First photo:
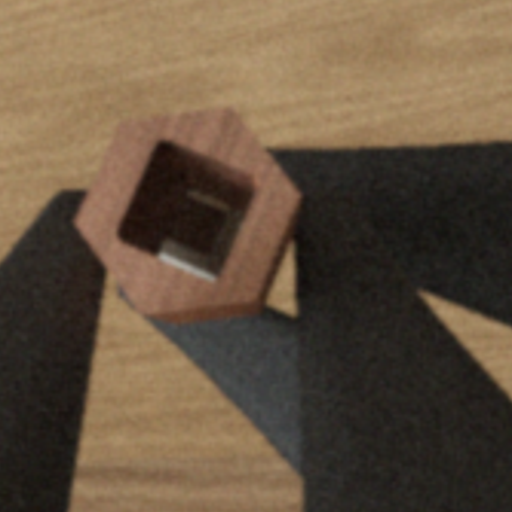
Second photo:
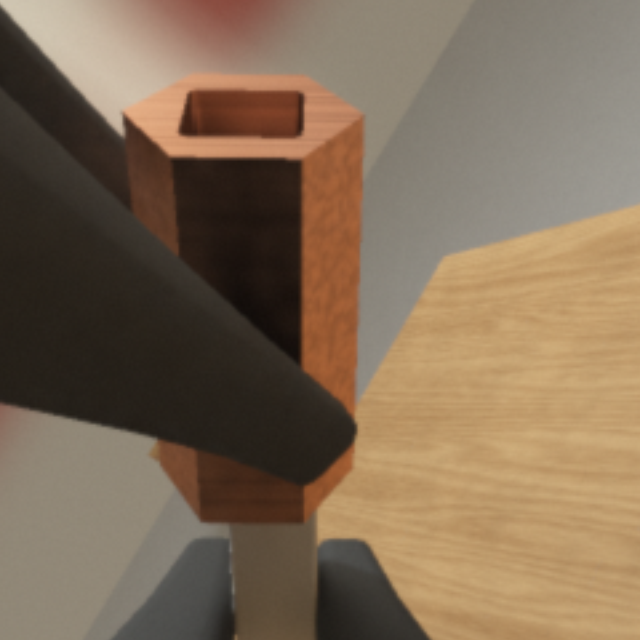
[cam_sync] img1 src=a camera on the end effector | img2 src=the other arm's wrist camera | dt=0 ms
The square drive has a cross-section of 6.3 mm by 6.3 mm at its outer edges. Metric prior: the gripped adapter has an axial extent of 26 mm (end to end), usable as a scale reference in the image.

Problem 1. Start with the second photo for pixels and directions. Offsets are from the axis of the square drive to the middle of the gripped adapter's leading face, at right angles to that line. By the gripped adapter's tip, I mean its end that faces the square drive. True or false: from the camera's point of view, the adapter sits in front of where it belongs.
True

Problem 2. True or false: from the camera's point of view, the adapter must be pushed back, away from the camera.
True

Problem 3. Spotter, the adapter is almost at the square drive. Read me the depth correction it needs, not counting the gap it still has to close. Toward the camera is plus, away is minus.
-2 mm

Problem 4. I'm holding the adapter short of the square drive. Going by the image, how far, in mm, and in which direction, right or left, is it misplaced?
1 mm, left
